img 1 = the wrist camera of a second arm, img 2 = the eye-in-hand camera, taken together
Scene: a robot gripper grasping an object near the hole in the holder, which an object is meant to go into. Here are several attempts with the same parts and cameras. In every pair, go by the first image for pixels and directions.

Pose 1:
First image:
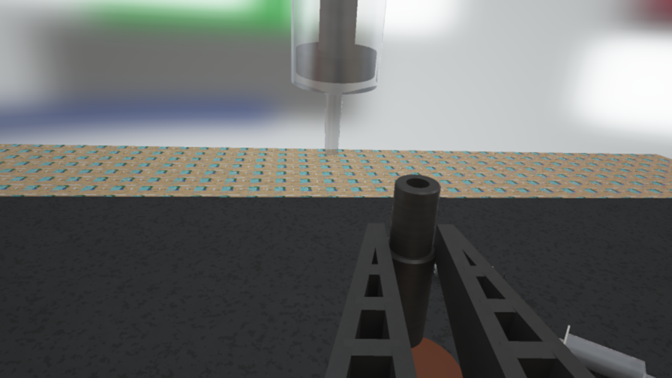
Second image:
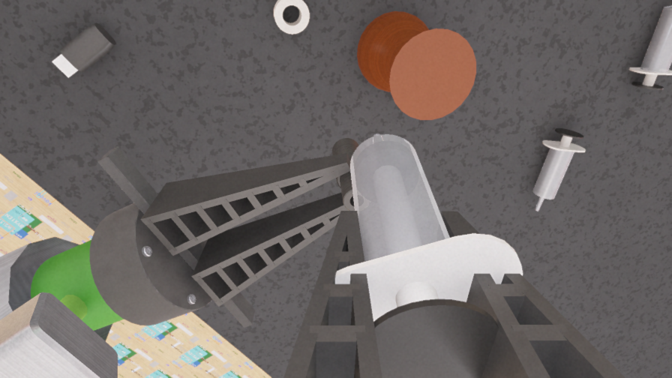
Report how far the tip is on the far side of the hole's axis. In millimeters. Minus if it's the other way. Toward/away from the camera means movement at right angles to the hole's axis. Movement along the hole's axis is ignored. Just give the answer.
+16.8

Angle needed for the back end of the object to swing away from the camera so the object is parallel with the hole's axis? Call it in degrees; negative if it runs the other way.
+3

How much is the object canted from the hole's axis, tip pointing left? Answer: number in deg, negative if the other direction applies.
+2

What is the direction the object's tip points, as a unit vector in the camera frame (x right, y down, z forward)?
[-0.05, 0.87, 0.49]

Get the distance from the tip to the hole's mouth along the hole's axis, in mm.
0.3 mm

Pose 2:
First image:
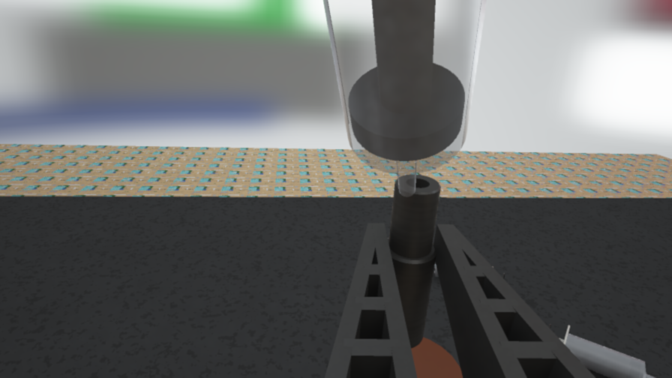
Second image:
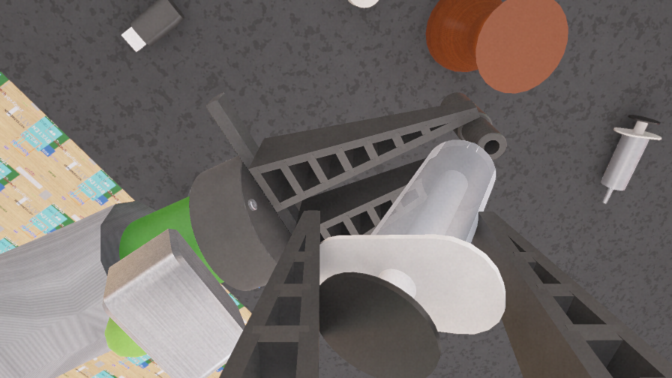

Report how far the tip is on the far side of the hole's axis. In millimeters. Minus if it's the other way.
-7.4

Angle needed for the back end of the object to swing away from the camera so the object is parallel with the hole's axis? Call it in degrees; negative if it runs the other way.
+29

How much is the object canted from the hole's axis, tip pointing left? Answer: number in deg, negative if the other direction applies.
-4

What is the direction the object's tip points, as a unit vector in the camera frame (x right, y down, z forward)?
[0.15, 0.59, 0.80]

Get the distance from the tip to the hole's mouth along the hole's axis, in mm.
1.1 mm
